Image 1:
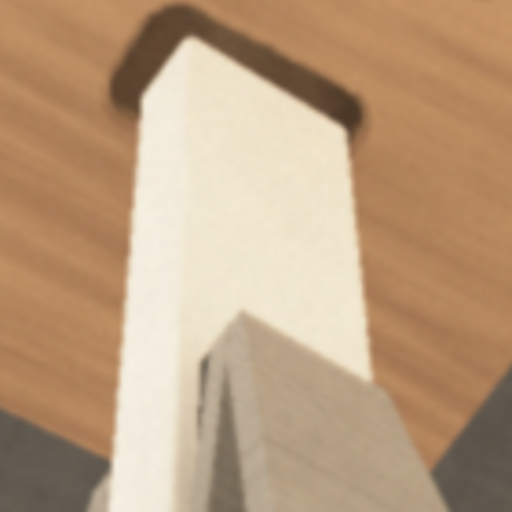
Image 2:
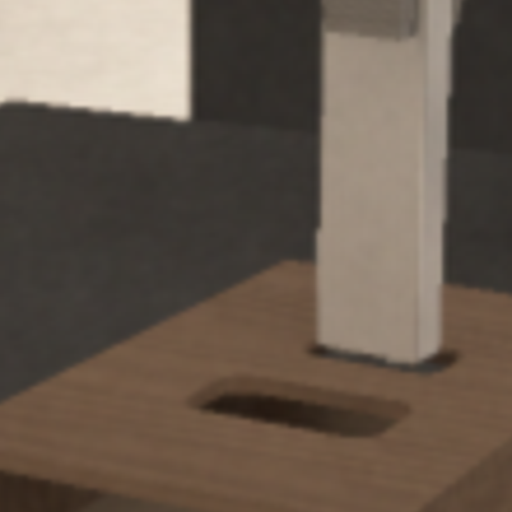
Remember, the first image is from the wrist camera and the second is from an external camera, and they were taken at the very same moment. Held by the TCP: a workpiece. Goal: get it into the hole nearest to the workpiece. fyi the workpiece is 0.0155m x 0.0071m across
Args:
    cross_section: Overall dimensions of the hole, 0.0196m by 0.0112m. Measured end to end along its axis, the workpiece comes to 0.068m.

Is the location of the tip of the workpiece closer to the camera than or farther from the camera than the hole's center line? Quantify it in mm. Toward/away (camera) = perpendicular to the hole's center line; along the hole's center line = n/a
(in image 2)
0 mm

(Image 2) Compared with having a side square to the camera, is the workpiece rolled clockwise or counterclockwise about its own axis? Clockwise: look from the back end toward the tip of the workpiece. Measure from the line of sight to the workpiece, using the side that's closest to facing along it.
clockwise

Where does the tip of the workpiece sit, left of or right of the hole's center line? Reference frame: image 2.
left
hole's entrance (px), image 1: (236, 108)
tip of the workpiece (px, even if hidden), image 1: (244, 113)
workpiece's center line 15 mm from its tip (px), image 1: (246, 208)
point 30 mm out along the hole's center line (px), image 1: (236, 316)
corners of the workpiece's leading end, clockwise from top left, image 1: (190, 41), (338, 130), (297, 183), (150, 96)
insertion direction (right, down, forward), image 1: [0.01, -0.40, 0.91]
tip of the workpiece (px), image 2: (377, 350)
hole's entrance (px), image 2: (383, 352)
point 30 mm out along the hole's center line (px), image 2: (390, 135)
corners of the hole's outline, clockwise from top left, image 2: (300, 352), (336, 331), (465, 352), (432, 375)
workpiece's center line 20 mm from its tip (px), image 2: (382, 207)
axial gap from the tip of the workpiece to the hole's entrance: 0 mm
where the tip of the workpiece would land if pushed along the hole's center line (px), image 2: (377, 351)
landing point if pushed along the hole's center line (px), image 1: (244, 112)
